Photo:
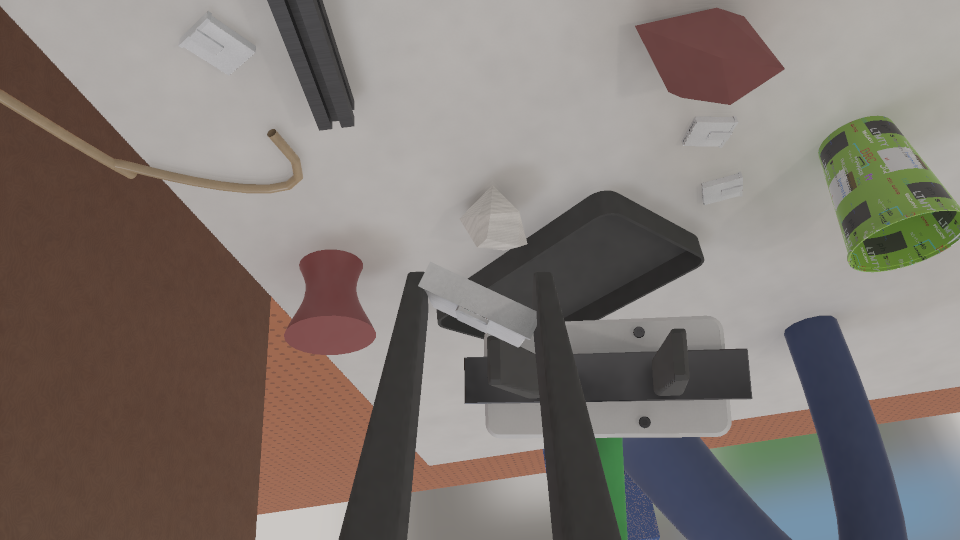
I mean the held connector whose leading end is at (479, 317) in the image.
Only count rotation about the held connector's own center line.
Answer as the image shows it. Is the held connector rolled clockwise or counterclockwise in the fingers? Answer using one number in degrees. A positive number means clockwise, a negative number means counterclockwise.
25

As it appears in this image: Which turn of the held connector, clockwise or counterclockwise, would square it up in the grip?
Counterclockwise
